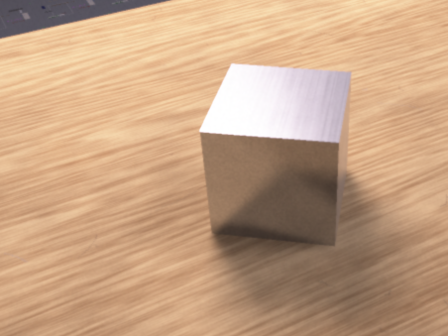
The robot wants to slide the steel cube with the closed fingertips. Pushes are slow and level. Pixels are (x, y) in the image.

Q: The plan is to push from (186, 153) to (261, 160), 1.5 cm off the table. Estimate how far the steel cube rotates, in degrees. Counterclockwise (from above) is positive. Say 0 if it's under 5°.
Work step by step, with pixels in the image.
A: In the image, it goes mostly right.
The center of mass is at (281, 152). Projected to the push's height, it's at (282, 174).
The push's line passes above the center of mass.
Pushing right, above the center of mass, turns it clockwise.
Answer: -12
